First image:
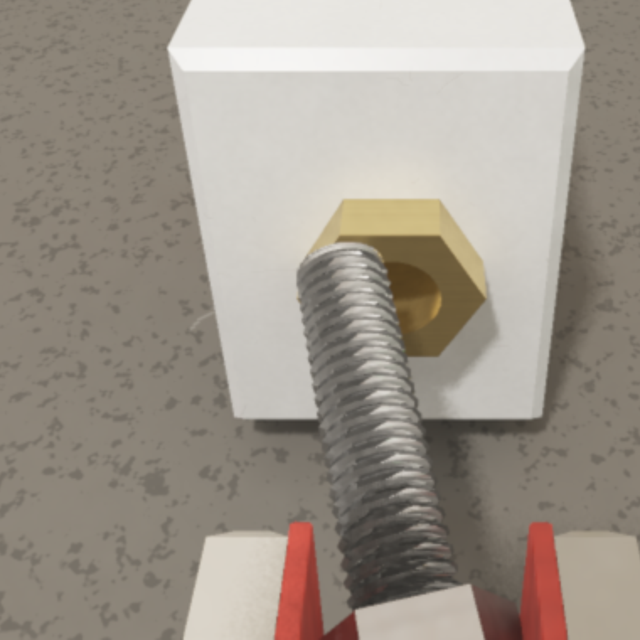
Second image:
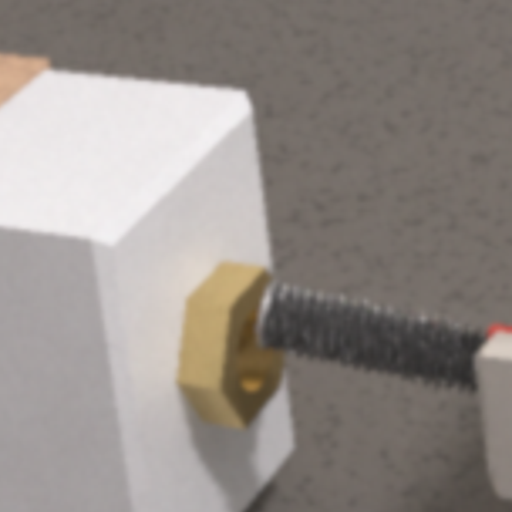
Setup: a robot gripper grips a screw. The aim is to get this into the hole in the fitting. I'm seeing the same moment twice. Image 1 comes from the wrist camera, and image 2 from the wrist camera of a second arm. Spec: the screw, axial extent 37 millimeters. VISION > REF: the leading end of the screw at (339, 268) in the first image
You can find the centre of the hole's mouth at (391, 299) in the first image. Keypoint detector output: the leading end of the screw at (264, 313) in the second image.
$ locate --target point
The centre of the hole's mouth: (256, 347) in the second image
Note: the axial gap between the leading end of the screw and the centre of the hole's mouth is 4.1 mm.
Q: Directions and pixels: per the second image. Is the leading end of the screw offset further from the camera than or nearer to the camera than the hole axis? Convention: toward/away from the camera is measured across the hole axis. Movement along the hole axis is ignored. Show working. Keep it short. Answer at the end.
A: The second image: tip at (264, 313), hole at (256, 347)
The first image: tip at (339, 268), hole at (391, 299)
Let g be the gap along the axis, d the offset away from the second image's camera, and s the offset downward in the second image
s ≈ -3.8 mm
In the second image it looks 0.4 mm out along the axis: 0.9 g + 0.43 d = 0.4
In the first image it looks -4.6 mm across the axis (right is positive): 0.86 d - 0.51 s = -4.6
Solving: g = 4.1 mm, d = -7.6 mm
=> Nearer

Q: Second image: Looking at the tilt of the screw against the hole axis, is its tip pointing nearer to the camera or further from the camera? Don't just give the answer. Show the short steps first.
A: If it were straight, the screw would be seen about 65° from end-on
It's seen about 82° from end-on
Its tail end leans 82 - 65 = 17° further from the camera, so its tip points nearer to the camera
=> Nearer
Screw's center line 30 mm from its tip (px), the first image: (411, 629)
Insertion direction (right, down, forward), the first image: [0.00, -0.58, 0.81]
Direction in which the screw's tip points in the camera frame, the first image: [-0.22, -0.74, 0.64]
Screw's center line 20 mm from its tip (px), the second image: (444, 353)
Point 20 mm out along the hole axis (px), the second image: (420, 372)
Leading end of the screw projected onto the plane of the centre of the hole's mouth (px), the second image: (231, 308)
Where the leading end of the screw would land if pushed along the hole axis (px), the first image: (342, 239)

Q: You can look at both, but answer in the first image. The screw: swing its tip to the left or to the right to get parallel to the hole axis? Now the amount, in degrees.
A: Right, 14 degrees
